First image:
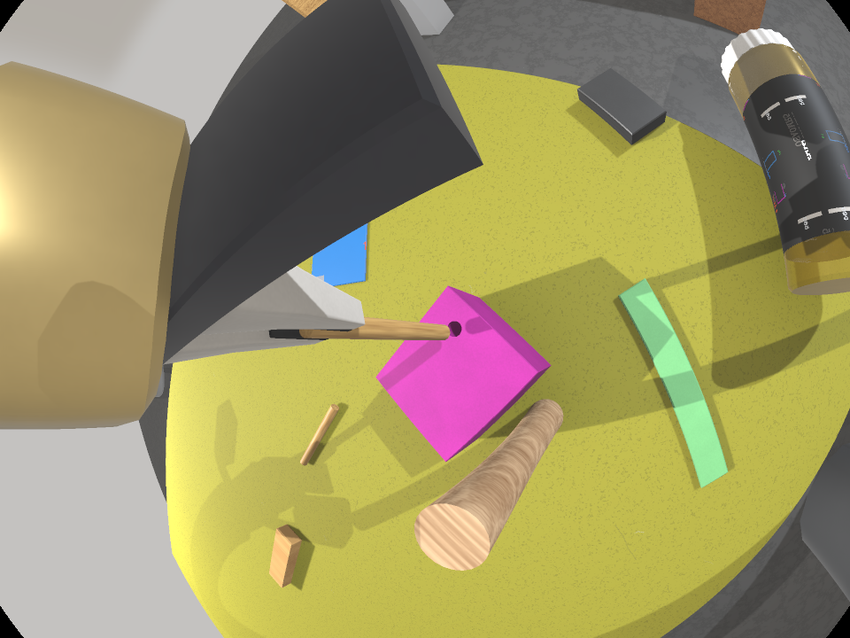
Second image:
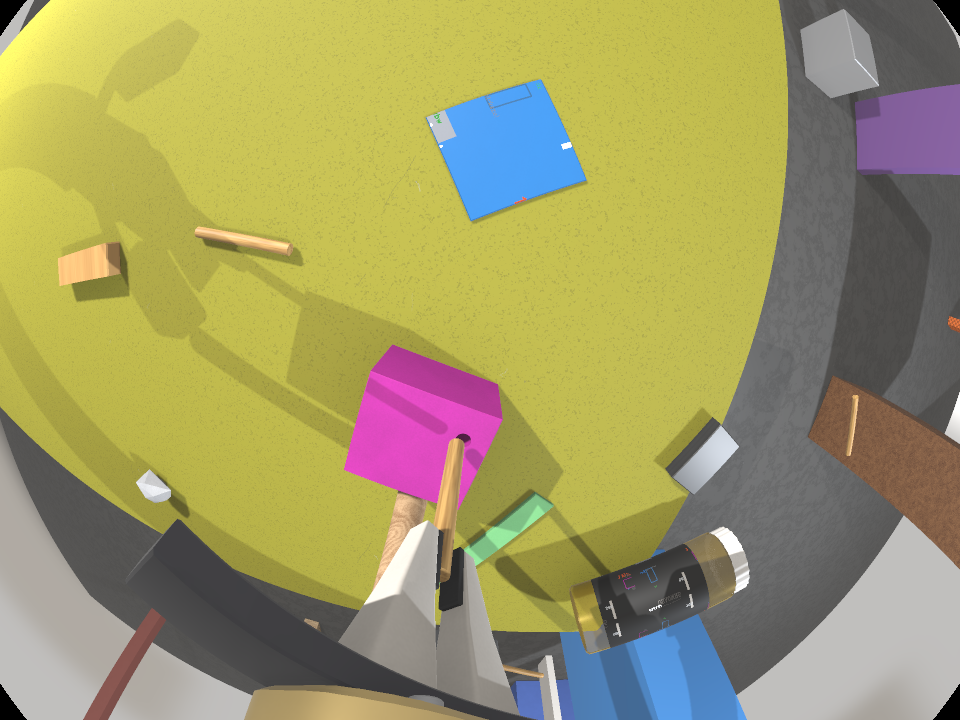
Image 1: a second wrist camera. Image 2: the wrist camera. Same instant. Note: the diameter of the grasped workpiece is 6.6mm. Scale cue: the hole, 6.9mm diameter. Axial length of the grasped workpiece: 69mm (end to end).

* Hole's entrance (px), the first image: (454, 328)
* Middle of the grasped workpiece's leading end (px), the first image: (443, 332)
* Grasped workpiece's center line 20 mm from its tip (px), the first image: (416, 331)
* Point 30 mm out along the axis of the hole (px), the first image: (418, 325)
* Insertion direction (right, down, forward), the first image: [0.50, 0.07, 0.87]
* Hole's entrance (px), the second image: (463, 440)
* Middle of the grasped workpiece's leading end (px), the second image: (456, 445)
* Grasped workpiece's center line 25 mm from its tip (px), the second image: (451, 479)
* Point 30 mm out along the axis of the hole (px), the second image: (460, 482)
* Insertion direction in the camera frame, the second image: [-0.01, -0.31, 0.95]
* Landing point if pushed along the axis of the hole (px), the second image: (457, 437)
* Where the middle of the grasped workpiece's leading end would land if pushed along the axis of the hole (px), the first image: (449, 333)

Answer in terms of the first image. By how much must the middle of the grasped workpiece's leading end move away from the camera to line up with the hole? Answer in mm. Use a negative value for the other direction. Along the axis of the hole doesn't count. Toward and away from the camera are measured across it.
-2.1

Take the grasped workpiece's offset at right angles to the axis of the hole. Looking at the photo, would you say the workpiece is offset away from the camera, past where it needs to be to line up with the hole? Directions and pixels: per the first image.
Yes

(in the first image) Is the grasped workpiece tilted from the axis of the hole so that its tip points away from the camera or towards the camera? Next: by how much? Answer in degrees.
2 degrees towards

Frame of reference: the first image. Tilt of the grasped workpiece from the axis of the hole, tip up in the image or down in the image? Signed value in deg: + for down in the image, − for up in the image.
-1

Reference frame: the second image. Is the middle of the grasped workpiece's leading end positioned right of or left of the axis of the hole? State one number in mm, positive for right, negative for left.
-2.6

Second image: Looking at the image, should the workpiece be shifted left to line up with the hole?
No
